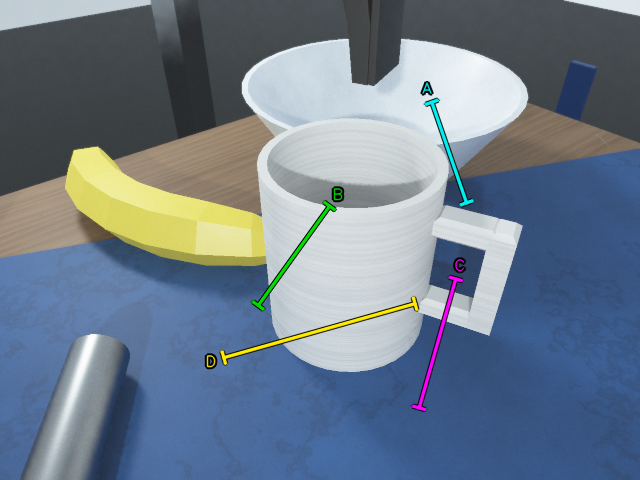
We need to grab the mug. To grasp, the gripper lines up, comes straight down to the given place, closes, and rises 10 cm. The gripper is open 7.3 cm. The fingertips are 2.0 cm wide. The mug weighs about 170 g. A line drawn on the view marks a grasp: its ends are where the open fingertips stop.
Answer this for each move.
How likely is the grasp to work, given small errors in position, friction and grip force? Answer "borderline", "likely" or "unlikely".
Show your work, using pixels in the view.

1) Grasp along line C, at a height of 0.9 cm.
Open fingertips: [419, 407] and [455, 278]
Way in: clear.
The fingers overlap it by 6.9 cm from their tips.
Width at the pads: 1.3 cm
Once gripped, the pads press on it head-on.
Weight: about 170 g
Center of mass: [362, 257], 3.5 cm horizontally from the middle of where it's gripped
The pads can hold that.
Answer: likely
